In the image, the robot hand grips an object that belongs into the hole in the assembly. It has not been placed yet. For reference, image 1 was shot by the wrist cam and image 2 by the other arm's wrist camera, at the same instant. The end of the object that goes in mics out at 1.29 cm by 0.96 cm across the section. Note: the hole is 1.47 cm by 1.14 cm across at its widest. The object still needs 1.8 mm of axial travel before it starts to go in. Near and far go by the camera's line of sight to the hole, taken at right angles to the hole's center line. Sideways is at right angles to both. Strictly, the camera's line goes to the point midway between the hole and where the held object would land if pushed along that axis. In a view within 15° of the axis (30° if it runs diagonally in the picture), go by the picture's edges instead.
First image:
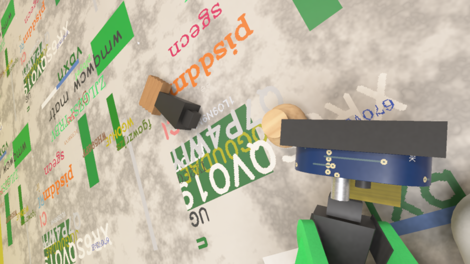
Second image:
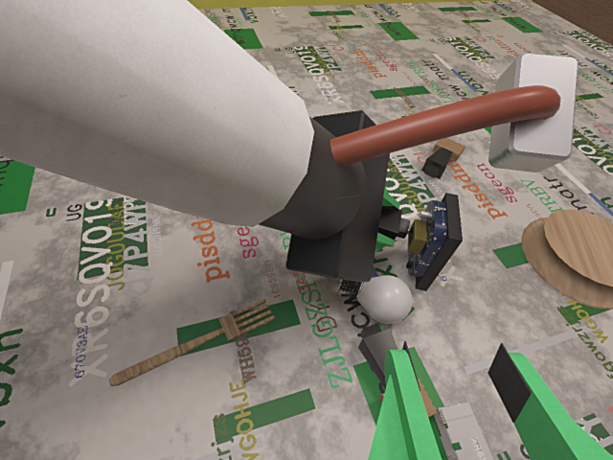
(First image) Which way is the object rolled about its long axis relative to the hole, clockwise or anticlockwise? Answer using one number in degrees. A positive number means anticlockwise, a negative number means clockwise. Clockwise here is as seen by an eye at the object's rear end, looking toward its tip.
-10

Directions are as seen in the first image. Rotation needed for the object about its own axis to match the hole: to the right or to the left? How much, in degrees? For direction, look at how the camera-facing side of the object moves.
10 degrees left

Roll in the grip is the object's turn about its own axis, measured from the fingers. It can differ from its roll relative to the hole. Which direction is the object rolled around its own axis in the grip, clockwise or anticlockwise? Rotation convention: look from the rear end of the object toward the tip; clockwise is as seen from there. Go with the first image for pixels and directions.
Anticlockwise

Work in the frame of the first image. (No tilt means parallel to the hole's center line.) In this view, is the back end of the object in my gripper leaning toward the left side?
Yes

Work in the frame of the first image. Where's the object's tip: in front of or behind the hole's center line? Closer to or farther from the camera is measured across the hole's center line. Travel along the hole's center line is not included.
Behind

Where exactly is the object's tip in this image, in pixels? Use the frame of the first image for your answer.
(345, 196)

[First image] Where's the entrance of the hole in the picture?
(369, 197)

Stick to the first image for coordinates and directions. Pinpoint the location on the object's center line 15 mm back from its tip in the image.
(340, 231)

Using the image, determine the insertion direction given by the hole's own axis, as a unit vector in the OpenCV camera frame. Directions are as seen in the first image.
[0.07, -1.00, 0.03]

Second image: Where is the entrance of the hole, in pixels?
(411, 235)

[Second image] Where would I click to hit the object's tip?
(407, 229)

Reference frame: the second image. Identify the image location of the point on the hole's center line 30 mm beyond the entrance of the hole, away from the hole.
(373, 227)

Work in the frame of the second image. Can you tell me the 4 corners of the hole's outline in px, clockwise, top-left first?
(413, 223), (413, 238), (408, 246), (409, 232)

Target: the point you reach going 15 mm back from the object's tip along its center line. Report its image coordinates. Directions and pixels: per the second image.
(389, 224)

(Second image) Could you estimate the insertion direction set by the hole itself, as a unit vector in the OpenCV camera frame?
[0.98, 0.21, -0.07]

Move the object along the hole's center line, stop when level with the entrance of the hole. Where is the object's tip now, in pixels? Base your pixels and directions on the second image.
(409, 230)

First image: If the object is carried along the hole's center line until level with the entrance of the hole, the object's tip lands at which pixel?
(345, 192)

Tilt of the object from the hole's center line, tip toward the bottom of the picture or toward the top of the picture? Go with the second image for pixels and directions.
Down

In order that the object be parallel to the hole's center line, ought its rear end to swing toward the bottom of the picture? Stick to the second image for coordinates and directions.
Yes

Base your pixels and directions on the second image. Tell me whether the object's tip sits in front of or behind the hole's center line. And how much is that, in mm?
9.4 mm behind

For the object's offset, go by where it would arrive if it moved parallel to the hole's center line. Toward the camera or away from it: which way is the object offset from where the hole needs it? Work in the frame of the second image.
Away
